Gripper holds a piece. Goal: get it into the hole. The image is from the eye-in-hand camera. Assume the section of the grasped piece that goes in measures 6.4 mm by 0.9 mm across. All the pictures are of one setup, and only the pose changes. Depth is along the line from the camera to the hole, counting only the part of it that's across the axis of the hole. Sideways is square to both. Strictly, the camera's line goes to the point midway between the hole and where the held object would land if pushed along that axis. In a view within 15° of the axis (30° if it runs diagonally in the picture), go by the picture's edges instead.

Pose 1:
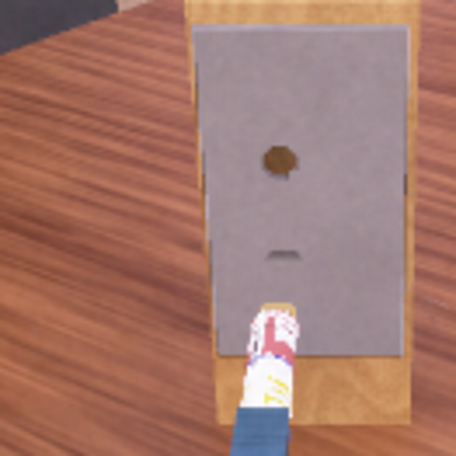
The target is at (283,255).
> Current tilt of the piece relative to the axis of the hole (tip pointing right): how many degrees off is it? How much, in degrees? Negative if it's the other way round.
0
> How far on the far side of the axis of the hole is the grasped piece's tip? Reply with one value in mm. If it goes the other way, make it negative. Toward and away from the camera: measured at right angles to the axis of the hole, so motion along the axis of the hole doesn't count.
0.0
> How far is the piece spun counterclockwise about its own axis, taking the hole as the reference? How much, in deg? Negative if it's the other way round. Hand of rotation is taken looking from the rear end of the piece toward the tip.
0
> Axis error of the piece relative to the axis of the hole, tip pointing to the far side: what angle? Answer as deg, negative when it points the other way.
0
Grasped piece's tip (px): (277,304)
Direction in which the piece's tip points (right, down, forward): [0.00, -0.57, 0.82]

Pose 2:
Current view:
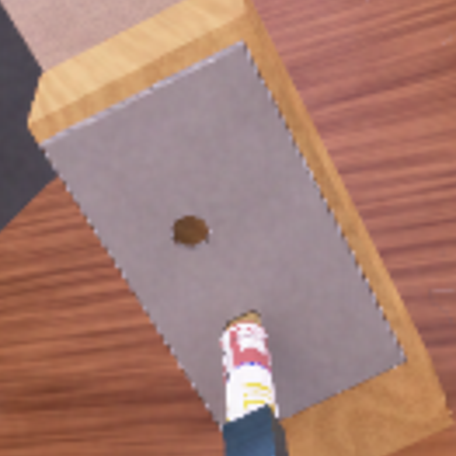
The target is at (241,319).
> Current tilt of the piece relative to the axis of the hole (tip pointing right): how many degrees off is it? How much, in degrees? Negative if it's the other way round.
0
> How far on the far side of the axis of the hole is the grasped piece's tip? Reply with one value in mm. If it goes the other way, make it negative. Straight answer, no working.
-0.1
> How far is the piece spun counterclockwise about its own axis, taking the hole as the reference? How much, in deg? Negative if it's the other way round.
0
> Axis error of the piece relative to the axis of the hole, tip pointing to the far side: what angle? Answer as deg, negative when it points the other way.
0
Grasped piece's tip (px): (241,319)
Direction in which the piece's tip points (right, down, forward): [-0.13, -0.52, 0.85]

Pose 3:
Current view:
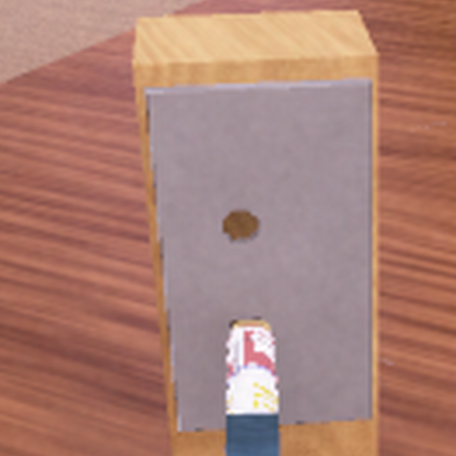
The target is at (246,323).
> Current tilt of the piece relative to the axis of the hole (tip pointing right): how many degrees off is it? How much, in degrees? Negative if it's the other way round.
+2
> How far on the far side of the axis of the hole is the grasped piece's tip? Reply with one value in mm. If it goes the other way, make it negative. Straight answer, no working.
-1.4
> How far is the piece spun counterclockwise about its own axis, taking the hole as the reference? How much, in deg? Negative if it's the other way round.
0
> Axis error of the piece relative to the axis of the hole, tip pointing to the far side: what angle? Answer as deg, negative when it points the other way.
+2
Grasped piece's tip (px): (250,322)
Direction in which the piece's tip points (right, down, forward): [-0.09, -0.51, 0.86]

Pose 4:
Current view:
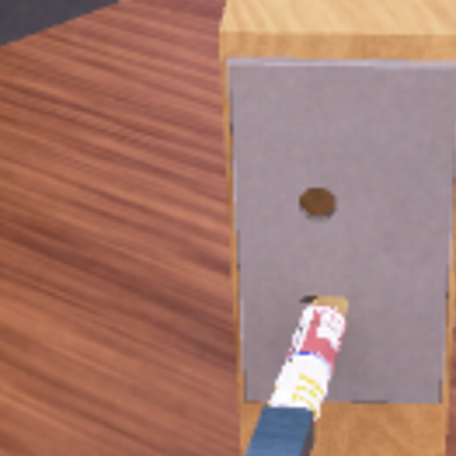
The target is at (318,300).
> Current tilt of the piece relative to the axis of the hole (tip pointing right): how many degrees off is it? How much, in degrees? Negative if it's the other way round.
+9
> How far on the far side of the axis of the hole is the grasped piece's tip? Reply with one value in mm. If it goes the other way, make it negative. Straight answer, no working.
-1.3
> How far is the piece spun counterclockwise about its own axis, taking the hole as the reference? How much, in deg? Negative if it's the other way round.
+1
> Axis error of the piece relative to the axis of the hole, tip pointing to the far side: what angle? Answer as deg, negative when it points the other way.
-1
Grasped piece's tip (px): (331,298)
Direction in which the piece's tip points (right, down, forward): [0.15, -0.59, 0.80]

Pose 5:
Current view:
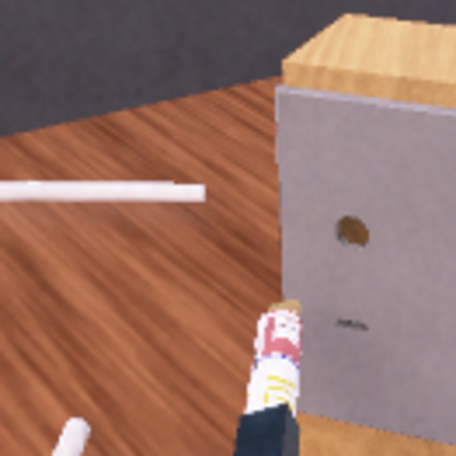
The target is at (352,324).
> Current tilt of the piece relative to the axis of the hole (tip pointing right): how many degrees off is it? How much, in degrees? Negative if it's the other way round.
-17
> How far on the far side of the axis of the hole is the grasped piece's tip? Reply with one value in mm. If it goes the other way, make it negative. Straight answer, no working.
-2.0
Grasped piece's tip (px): (283,304)
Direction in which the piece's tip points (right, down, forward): [0.00, -0.57, 0.82]
